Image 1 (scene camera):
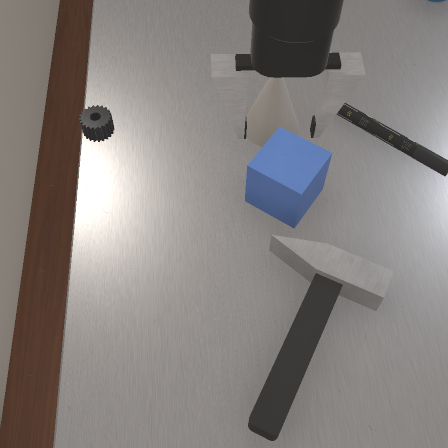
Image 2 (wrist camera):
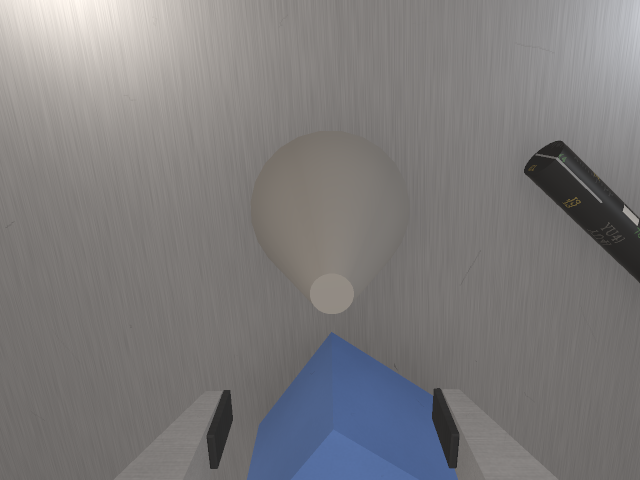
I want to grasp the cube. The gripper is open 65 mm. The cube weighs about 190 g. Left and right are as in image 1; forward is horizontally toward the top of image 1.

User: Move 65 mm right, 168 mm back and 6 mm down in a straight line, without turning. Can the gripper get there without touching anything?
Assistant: No
